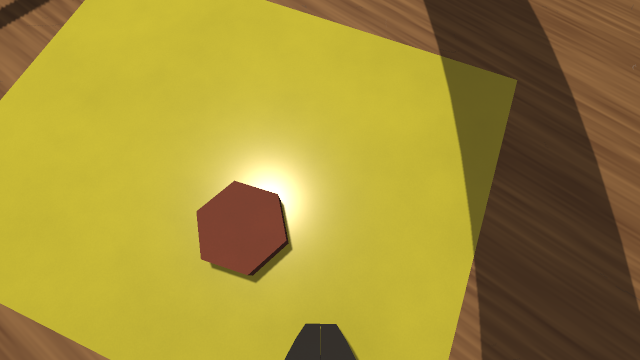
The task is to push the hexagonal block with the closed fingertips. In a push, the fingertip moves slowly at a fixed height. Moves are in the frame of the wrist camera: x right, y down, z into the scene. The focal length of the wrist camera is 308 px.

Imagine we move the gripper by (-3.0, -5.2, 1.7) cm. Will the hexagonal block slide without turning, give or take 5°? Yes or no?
No
